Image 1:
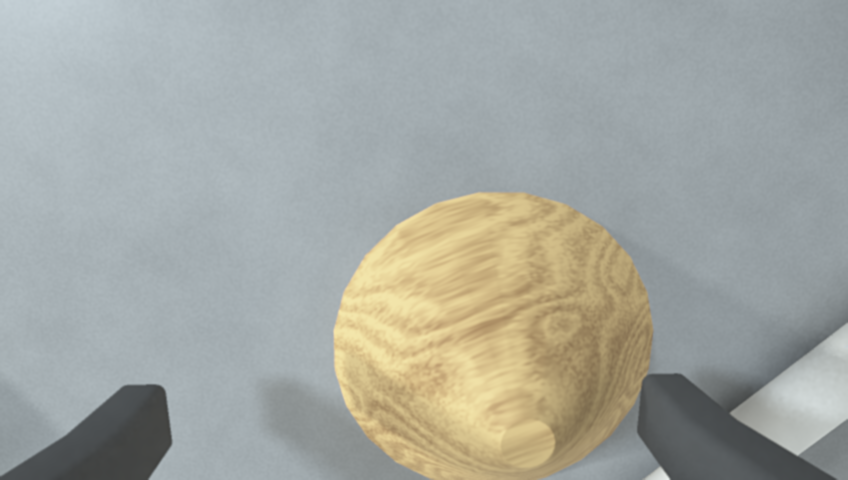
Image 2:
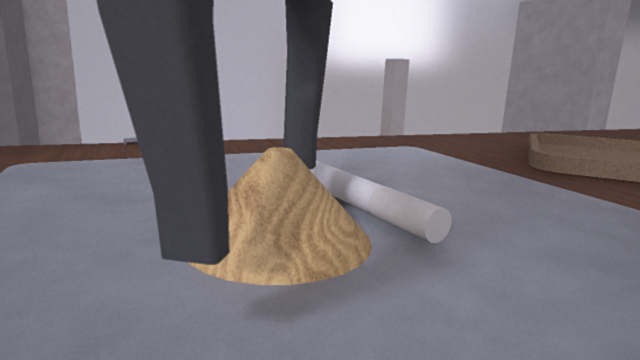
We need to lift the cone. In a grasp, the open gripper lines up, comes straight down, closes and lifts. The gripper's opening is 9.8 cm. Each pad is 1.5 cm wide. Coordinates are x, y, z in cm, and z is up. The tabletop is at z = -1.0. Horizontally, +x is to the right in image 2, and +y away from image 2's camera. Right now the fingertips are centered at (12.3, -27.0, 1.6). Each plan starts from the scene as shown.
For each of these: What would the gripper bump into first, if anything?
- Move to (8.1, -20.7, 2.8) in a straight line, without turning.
Nothing
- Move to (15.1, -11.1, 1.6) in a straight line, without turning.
The cone
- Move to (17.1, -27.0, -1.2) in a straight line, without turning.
The marker
